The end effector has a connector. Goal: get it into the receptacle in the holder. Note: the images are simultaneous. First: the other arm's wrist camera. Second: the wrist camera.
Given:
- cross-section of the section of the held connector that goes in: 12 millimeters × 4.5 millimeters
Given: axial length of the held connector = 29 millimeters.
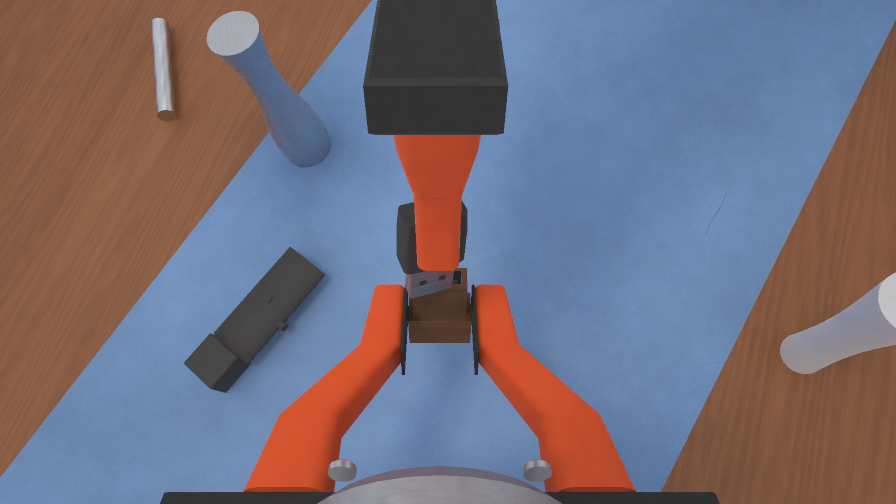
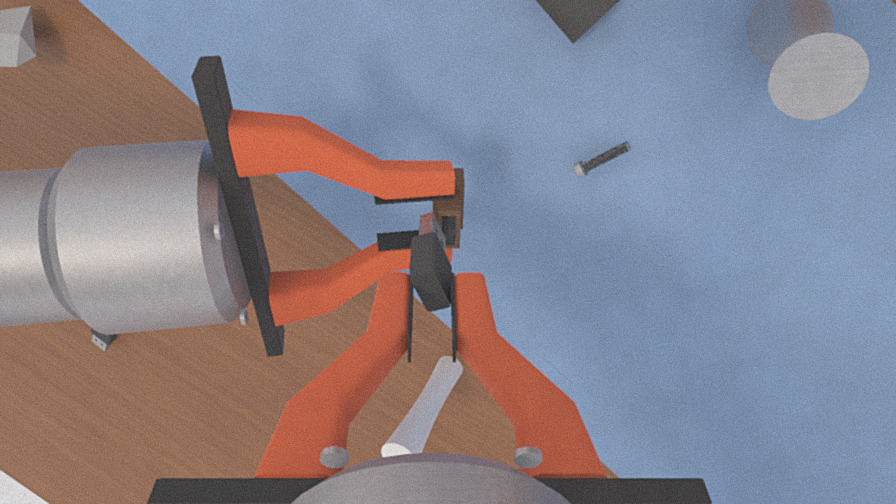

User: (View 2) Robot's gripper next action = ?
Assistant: Swing the connector's rear end 3 deg nearer to the camera, pivoting on its leading end. Twist it 21 deg clockwise, as seen from its rear end. Move the connector 5 mm to the right and 3 mm further from the camera. Then slide it straight in.
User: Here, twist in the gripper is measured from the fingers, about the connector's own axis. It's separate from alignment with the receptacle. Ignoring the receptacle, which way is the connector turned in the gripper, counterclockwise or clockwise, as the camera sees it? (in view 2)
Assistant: It's turned counterclockwise in the gripper.
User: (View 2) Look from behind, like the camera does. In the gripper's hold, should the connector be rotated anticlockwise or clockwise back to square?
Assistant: It should be rotated clockwise by 21 degrees.
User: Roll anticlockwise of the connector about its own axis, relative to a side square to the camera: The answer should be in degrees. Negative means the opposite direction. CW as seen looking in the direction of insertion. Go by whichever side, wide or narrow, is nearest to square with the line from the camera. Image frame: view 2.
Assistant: 22
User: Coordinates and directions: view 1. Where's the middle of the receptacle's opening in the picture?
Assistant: [439, 277]
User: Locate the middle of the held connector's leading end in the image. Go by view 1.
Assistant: [428, 287]
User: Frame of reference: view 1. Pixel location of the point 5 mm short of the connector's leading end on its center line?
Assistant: [429, 275]
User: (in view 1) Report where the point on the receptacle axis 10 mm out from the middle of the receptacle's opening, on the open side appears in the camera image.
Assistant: [439, 252]
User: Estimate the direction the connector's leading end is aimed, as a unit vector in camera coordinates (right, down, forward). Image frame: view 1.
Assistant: [-0.05, 0.66, 0.75]
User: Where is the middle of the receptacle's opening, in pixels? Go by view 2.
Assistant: [448, 231]
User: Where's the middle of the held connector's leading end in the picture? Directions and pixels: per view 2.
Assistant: [433, 227]
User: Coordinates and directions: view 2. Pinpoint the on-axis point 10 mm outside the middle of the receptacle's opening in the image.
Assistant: [449, 250]
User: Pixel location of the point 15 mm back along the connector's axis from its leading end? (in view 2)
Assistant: [431, 258]
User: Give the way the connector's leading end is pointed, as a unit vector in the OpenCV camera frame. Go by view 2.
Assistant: [0.01, -0.68, 0.73]
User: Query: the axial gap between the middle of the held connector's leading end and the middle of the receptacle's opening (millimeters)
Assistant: 2
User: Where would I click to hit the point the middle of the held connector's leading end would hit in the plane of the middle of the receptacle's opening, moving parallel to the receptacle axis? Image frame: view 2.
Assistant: [433, 223]
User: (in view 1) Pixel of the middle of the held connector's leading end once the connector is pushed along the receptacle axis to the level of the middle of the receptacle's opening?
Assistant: [428, 291]
